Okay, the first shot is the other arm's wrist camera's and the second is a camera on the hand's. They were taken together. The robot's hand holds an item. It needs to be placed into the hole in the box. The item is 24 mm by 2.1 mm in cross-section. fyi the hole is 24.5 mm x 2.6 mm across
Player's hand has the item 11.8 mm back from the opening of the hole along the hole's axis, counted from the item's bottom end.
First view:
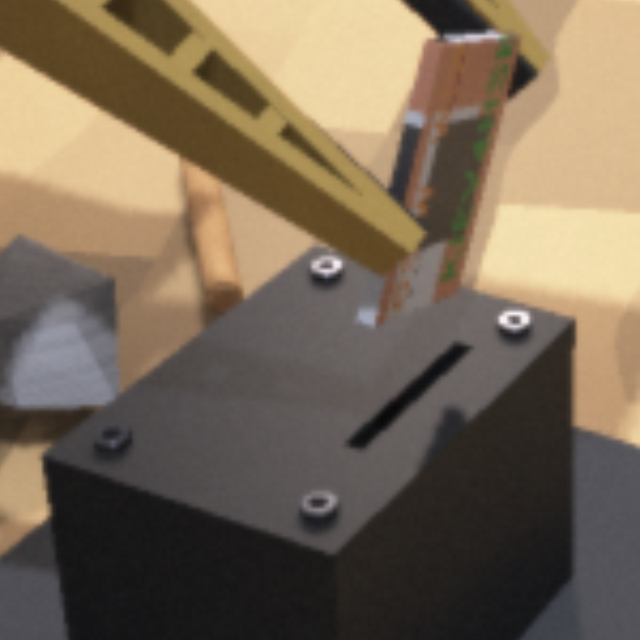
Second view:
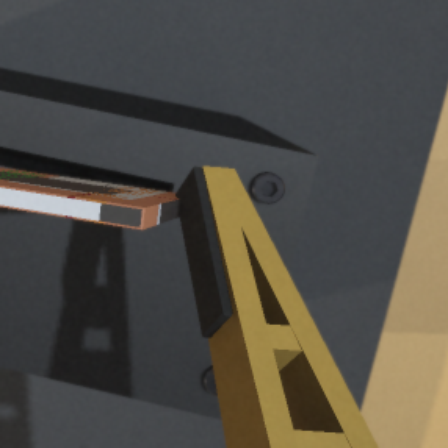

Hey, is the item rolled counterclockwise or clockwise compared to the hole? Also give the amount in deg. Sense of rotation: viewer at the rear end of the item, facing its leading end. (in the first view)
Counterclockwise, 6 degrees
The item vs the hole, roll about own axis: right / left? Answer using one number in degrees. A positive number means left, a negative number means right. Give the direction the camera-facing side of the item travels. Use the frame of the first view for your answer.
-6
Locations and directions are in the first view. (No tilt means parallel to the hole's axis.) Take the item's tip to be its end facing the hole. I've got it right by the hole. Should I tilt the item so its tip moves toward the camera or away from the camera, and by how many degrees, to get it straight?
Tip away from the camera, 16°
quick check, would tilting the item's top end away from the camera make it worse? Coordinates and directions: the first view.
yes
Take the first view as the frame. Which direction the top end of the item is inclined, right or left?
It is inclined to the right.
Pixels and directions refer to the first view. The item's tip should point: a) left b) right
b
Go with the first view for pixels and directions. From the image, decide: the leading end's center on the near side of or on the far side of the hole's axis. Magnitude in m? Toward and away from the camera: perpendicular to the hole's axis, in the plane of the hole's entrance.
Near side, 0.0001 m
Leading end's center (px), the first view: x=409, y=307
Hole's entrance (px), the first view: x=410, y=394
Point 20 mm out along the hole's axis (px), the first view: x=404, y=245
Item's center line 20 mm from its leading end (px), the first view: x=450, y=140
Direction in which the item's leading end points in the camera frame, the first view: [-0.26, 0.94, 0.21]
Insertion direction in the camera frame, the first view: [-0.04, 0.87, 0.50]
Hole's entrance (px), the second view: x=81, y=173
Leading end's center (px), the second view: x=92, y=189
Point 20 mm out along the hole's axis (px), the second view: x=100, y=204
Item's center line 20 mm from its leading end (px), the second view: x=50, y=194
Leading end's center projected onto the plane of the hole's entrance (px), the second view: x=81, y=171
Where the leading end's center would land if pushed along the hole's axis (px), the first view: x=412, y=394
